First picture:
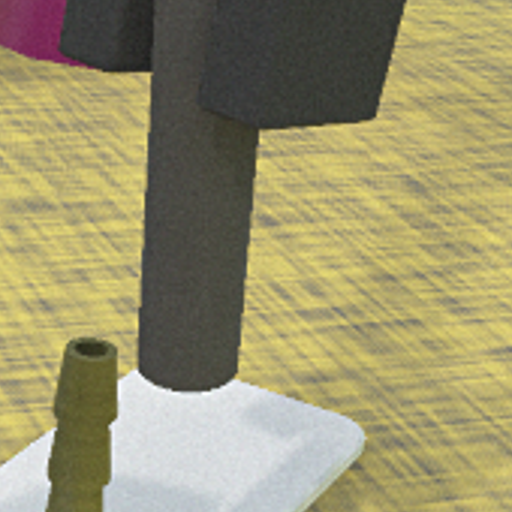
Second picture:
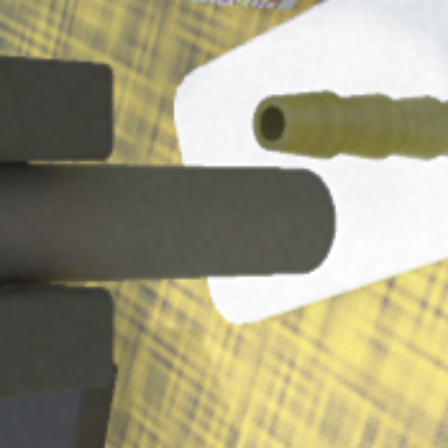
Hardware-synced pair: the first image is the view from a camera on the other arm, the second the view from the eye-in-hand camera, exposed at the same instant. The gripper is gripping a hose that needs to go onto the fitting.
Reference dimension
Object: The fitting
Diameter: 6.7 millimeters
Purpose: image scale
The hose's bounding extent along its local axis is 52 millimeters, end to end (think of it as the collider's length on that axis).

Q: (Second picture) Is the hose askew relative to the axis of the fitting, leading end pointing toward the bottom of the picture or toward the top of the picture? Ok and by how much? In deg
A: 0°
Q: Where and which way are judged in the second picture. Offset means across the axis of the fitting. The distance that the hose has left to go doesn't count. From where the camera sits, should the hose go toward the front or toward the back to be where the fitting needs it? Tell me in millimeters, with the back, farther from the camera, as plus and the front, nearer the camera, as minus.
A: +4 mm
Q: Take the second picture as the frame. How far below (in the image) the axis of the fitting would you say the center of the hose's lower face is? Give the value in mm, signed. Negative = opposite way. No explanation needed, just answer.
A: 9
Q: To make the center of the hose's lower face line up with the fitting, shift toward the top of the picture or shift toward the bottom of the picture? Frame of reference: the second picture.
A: Up
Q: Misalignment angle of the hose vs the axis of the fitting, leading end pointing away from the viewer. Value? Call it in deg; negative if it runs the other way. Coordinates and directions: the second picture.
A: -4
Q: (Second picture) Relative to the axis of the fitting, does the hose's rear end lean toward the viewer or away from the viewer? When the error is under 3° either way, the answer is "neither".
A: Away
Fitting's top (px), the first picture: (91, 349)
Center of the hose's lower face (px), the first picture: (186, 369)
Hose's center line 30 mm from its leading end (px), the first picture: (208, 67)
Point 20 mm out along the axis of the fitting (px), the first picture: (111, 156)
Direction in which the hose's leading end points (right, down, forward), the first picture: [0.03, 0.84, 0.53]
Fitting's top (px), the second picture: (272, 123)
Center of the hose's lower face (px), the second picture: (301, 221)
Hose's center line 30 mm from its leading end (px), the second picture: (19, 223)
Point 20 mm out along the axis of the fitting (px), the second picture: (104, 118)
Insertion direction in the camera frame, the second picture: [0.78, 0.00, 0.62]
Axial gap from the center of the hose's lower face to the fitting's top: 0 mm
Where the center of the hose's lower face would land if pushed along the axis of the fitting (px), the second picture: (305, 220)
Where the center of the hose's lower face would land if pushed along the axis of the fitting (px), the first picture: (186, 373)
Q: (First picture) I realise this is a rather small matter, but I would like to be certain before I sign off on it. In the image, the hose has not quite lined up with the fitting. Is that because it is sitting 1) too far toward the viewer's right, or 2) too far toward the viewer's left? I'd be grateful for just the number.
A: 1
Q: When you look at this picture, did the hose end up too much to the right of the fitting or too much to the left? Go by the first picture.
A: right
